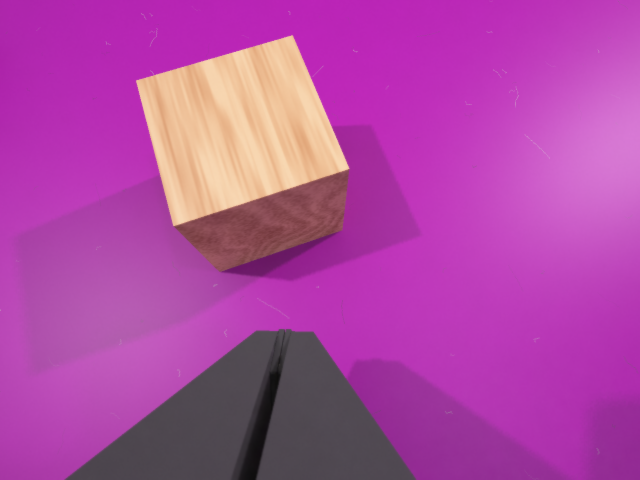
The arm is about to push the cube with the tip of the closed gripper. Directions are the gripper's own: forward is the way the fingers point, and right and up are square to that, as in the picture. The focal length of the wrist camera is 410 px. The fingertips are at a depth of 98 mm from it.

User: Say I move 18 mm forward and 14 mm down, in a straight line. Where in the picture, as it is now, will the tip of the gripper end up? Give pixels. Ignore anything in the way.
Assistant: (292, 354)

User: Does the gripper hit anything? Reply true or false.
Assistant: false

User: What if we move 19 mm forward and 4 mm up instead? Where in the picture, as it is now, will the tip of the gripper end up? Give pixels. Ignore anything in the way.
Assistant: (292, 298)

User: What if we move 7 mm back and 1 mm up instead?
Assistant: (282, 364)
